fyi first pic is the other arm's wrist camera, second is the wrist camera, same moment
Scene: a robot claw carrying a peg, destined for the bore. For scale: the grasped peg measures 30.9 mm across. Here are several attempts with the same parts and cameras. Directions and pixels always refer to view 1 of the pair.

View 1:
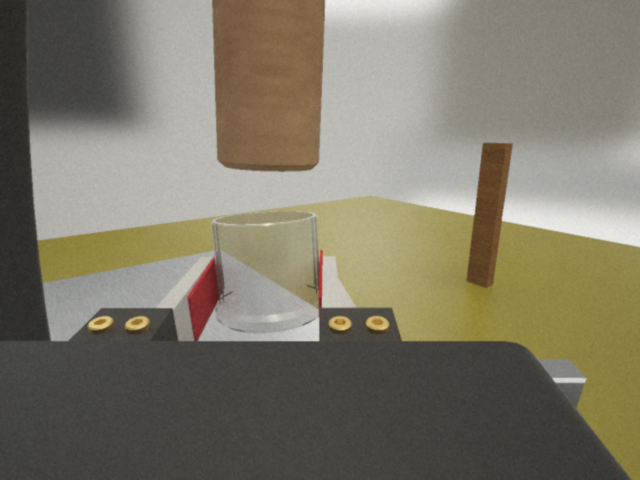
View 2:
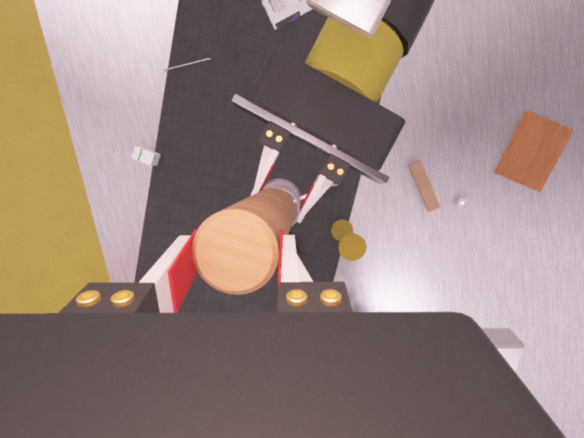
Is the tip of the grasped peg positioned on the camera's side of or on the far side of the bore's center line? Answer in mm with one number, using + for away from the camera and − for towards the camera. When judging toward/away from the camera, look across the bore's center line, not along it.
-4
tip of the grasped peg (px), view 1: [268, 167]

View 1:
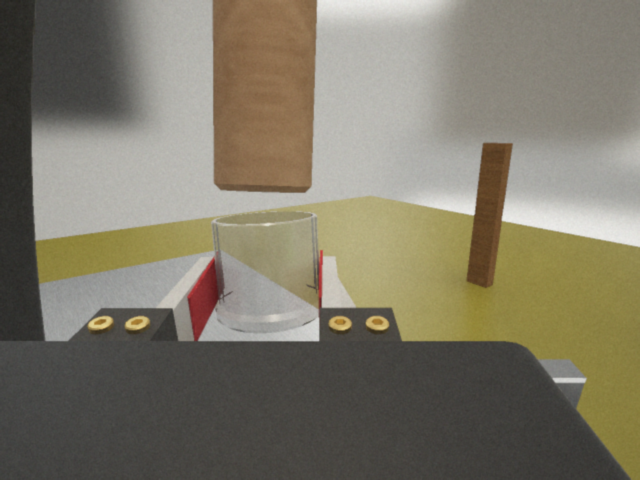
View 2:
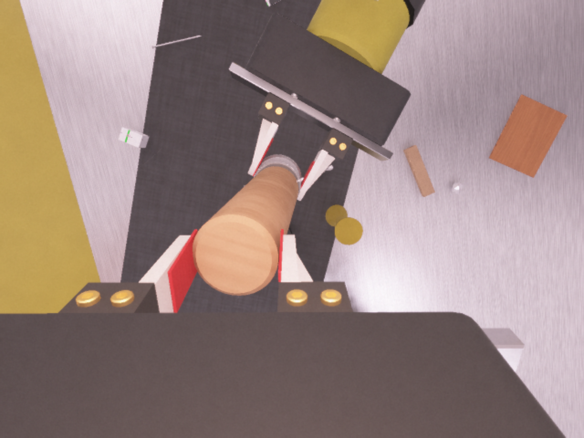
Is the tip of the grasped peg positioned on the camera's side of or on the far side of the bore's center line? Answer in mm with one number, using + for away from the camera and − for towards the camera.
0
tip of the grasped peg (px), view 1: [263, 191]

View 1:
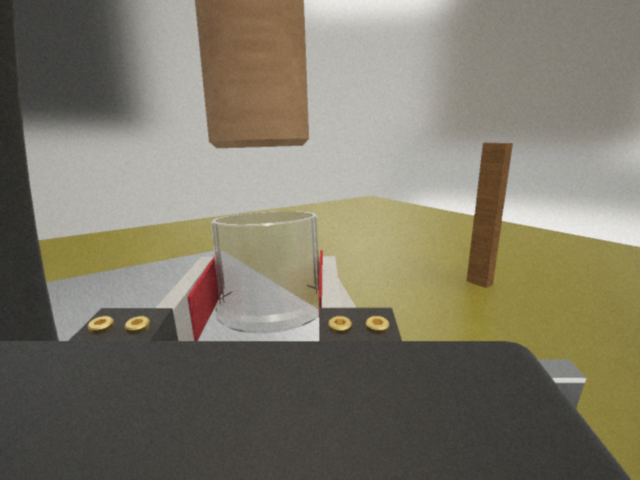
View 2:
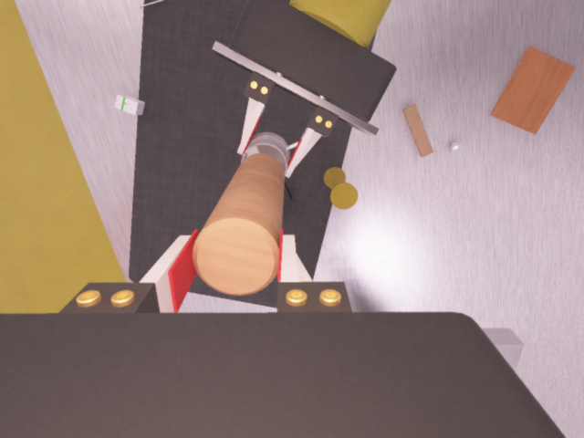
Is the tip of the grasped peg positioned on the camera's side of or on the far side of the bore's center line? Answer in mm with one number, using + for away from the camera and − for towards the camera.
0
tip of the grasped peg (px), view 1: [260, 147]

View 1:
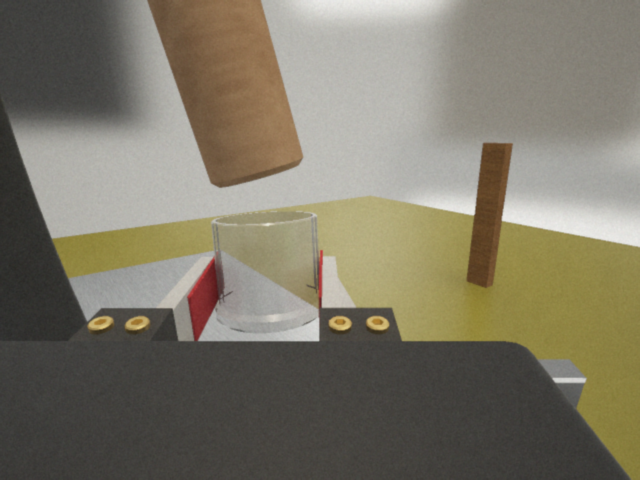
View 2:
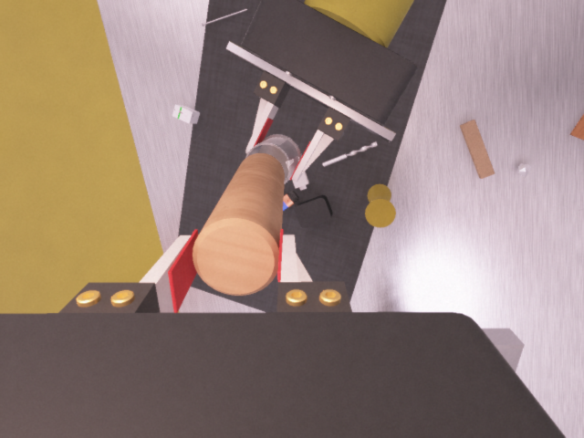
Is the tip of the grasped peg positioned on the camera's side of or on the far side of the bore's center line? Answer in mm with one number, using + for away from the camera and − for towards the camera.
2
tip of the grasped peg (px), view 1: [259, 175]

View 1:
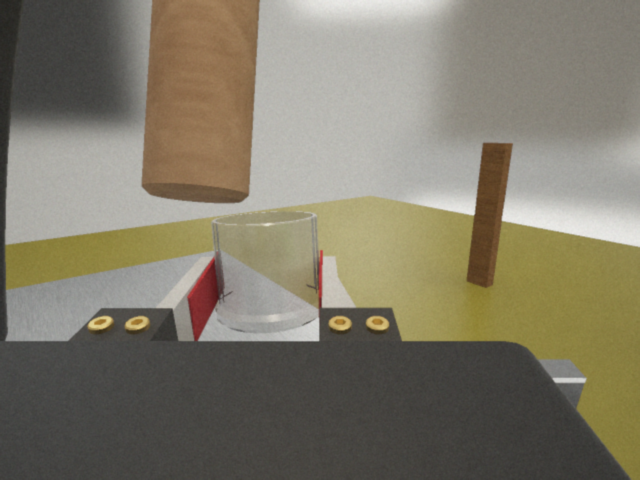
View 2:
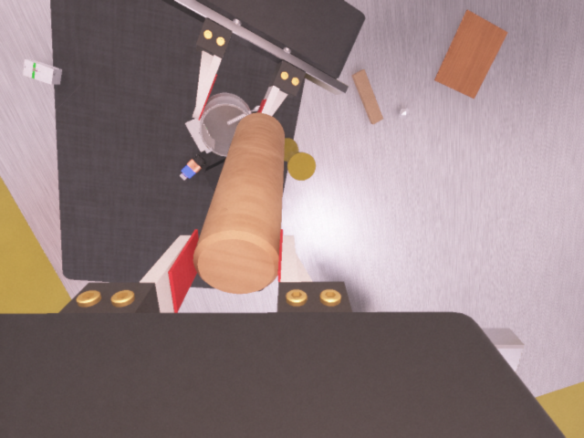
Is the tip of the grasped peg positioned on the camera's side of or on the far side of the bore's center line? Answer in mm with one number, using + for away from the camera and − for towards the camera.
-2
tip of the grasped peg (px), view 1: [197, 198]

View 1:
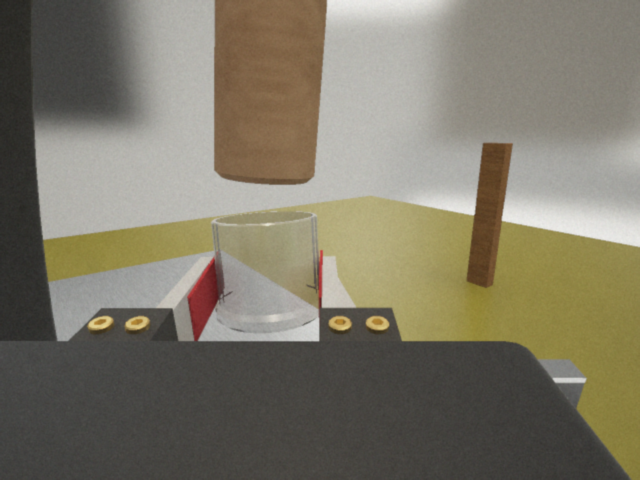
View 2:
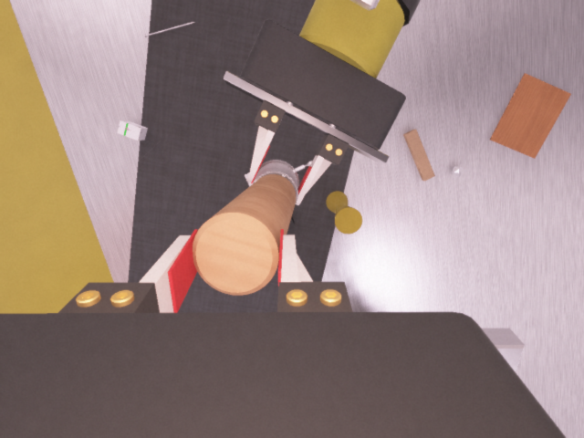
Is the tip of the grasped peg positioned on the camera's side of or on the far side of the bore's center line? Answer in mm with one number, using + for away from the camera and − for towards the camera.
-2
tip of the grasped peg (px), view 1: [264, 178]
